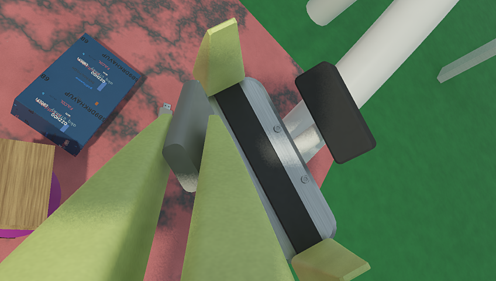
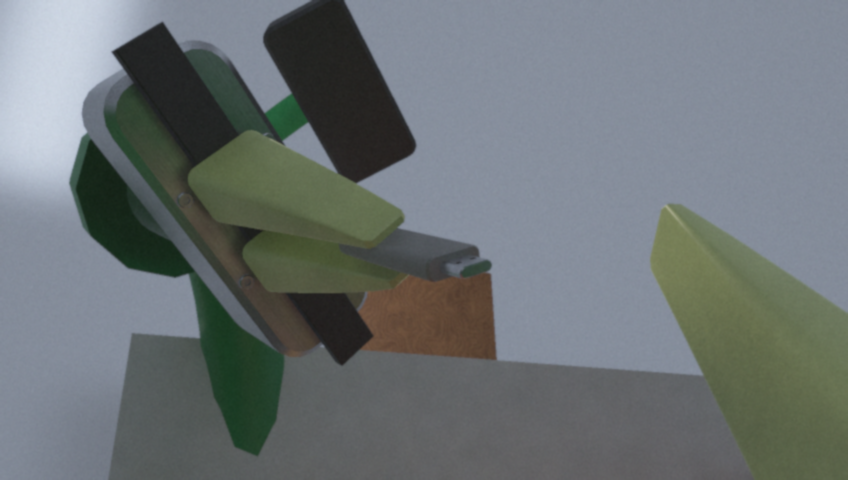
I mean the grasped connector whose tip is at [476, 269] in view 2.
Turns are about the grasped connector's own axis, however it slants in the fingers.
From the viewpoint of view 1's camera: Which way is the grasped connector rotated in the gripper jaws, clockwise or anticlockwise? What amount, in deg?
anticlockwise, 25°
